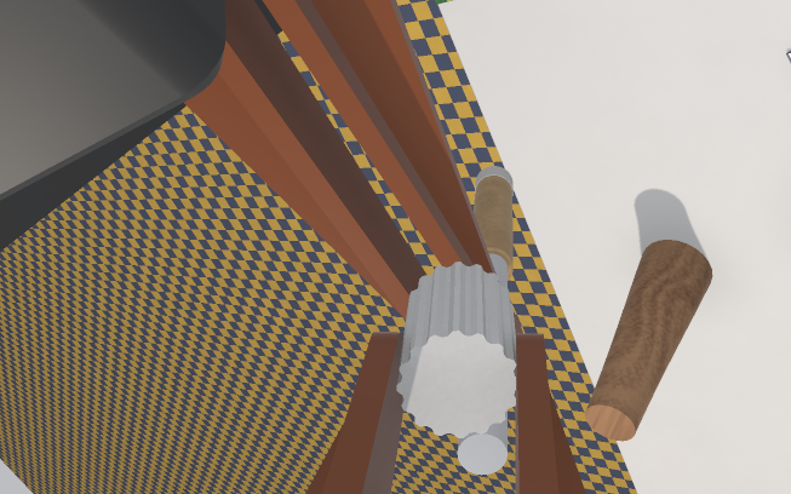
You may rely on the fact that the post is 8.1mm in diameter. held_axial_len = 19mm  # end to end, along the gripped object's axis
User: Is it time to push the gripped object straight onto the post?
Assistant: Not yet. Swing the gripped object's rear end 2 degrees left, pivoting on its leading end. Shift the gripped object 4.7 mm right and 32.7 mm farther from the camera. Then guide it straight on.
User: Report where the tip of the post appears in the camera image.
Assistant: (482, 454)
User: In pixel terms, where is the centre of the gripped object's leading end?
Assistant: (460, 309)
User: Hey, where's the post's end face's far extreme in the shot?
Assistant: (480, 474)
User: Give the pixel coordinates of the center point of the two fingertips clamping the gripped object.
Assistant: (460, 355)
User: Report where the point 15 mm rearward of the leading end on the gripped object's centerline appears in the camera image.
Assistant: (459, 368)
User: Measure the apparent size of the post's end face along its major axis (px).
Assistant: 50 px
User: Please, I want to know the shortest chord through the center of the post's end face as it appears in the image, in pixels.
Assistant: 41 px
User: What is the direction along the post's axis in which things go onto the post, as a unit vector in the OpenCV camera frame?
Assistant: [0.00, -0.35, 0.94]
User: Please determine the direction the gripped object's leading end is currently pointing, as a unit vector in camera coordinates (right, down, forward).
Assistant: [-0.04, -0.33, 0.94]
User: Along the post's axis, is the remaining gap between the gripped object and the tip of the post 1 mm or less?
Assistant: No
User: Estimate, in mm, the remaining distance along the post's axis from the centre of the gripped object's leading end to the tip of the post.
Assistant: 11.5 mm
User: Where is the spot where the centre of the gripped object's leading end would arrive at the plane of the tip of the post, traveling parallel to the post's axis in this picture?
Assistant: (464, 271)
